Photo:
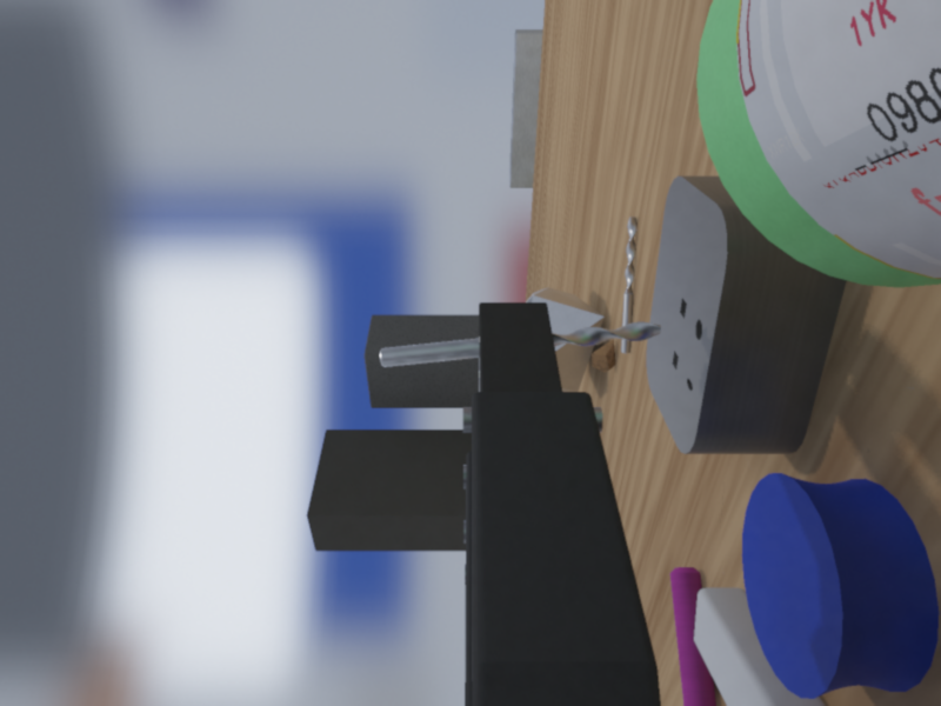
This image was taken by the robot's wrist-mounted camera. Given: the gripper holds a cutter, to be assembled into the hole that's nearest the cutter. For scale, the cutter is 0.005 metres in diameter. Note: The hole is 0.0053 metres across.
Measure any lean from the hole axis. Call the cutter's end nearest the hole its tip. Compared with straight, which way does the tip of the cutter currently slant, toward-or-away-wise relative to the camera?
Toward the camera
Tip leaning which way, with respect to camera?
Toward the camera.
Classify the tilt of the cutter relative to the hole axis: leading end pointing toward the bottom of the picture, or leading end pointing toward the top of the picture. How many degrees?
up, 6°
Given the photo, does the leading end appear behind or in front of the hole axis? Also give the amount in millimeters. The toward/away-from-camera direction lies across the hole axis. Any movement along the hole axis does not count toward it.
0 mm
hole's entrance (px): (698, 329)
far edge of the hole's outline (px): (695, 329)
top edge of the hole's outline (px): (699, 319)
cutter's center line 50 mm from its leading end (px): (465, 349)
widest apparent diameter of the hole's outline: 21 px
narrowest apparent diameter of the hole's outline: 7 px
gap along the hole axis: 10 mm
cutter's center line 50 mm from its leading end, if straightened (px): (463, 329)
